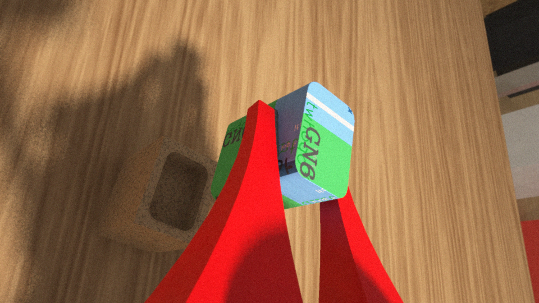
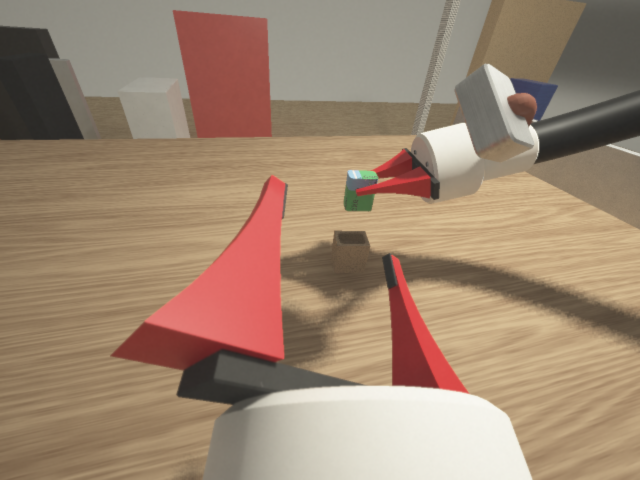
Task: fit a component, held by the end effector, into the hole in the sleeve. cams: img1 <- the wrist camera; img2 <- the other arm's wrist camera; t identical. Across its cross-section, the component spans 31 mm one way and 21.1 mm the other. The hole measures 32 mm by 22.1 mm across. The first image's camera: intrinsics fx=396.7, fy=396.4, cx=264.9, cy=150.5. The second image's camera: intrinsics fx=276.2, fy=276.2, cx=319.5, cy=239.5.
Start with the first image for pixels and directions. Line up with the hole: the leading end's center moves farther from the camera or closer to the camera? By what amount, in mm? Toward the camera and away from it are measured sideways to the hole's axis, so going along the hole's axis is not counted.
Farther, 0.1 mm
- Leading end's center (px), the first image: (243, 168)
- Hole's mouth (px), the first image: (181, 190)
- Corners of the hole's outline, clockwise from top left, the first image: (170, 147), (211, 168), (192, 233), (147, 215)
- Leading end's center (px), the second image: (357, 206)
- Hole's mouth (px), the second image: (351, 237)
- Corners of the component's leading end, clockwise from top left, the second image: (342, 202), (368, 202), (372, 211), (345, 211)
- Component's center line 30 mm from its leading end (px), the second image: (361, 183)
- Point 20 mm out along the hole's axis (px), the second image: (354, 224)
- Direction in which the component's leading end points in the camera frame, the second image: [-0.07, 0.80, 0.60]
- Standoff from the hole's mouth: 45.0 mm
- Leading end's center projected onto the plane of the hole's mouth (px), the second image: (351, 237)
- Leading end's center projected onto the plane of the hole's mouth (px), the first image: (181, 190)
